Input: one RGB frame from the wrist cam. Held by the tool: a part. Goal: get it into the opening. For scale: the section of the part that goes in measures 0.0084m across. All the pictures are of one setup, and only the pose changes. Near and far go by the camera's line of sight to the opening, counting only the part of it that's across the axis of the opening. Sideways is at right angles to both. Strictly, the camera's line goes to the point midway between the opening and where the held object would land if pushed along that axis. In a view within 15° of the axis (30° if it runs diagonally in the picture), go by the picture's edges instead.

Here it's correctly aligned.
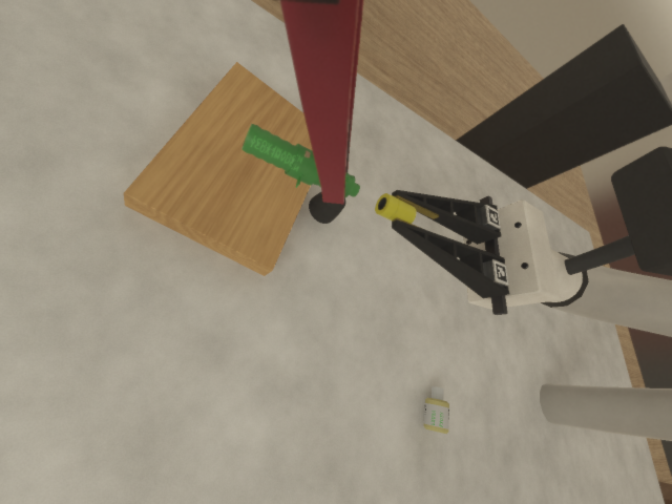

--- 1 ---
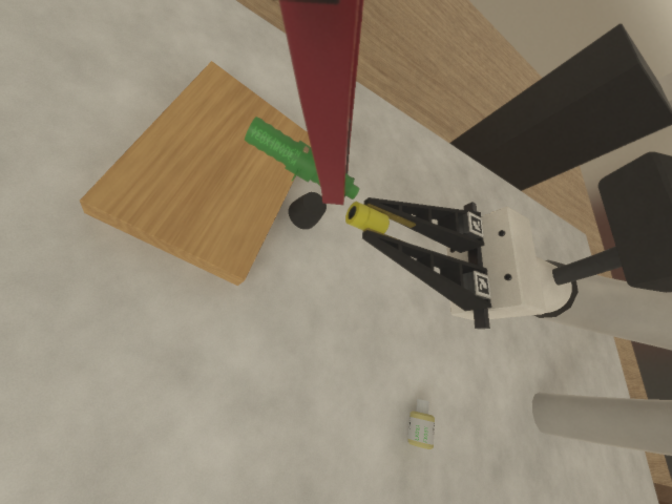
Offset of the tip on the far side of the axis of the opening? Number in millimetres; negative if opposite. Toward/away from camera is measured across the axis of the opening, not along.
4
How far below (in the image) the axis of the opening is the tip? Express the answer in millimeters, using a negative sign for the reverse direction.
-11
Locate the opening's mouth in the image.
(352, 212)
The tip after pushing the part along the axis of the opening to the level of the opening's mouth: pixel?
(357, 194)

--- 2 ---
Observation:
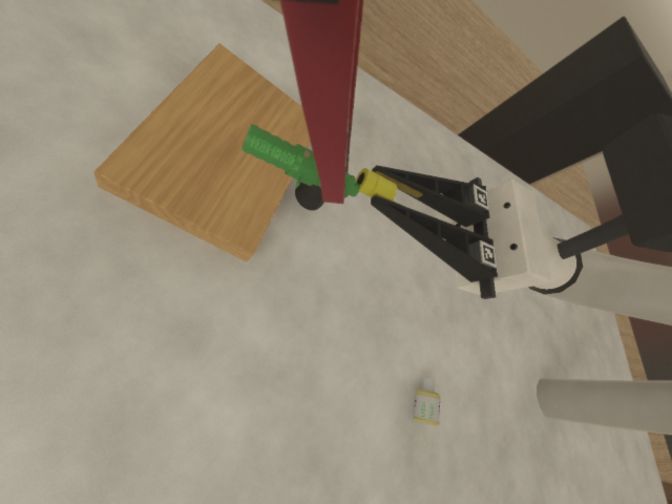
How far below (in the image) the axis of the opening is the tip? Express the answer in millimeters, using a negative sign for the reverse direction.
7
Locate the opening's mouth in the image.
(360, 179)
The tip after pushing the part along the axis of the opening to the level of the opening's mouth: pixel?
(356, 191)

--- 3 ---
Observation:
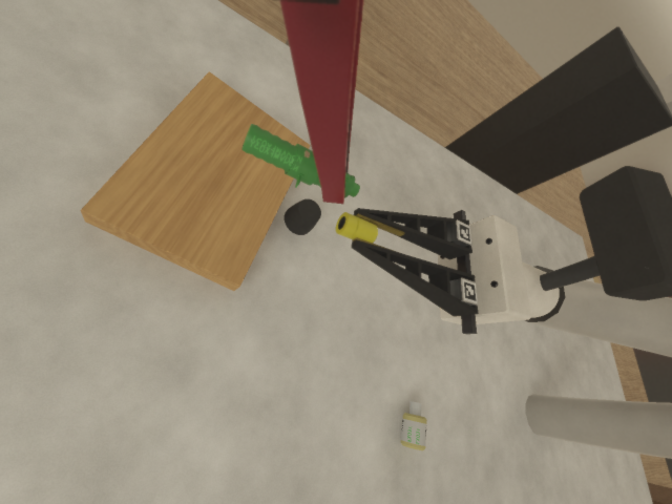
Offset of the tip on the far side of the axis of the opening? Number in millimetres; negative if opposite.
0
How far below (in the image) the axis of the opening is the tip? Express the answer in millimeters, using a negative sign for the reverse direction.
-21
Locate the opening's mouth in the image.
(341, 223)
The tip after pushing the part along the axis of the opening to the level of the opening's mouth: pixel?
(356, 191)

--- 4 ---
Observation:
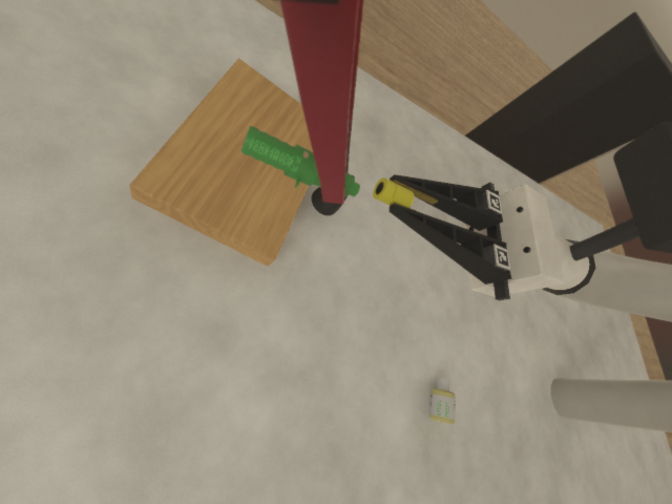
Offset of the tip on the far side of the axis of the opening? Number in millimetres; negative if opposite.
-6
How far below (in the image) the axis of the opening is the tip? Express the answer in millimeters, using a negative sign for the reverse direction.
7
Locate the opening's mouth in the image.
(379, 188)
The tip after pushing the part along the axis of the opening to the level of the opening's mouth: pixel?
(378, 200)
